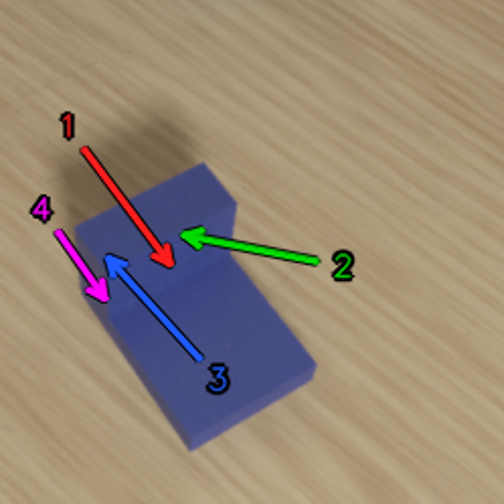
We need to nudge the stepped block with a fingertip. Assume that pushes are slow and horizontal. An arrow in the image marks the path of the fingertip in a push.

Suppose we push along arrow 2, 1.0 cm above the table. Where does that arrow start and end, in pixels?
From (316, 261) to (184, 235)

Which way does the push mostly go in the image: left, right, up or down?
left

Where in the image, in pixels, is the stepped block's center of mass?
(179, 292)

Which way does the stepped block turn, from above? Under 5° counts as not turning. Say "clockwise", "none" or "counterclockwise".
counterclockwise
